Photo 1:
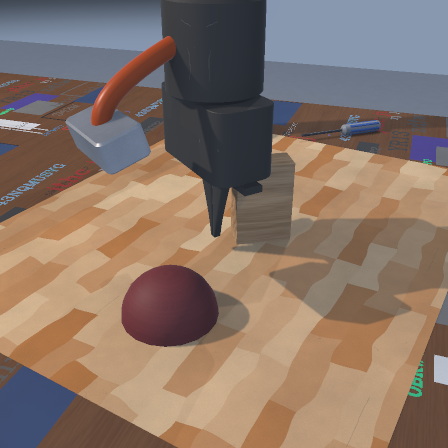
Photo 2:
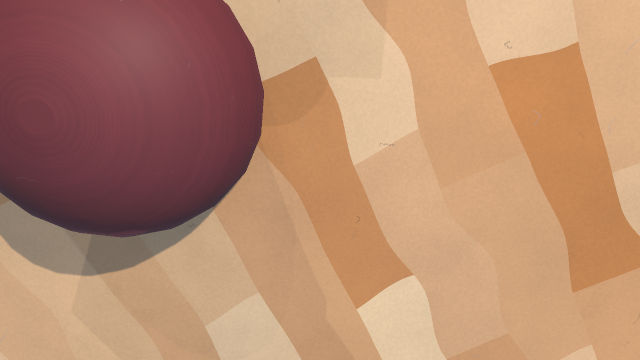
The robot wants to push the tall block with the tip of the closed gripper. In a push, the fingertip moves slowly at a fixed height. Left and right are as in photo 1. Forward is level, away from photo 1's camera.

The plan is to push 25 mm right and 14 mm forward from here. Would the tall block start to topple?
No
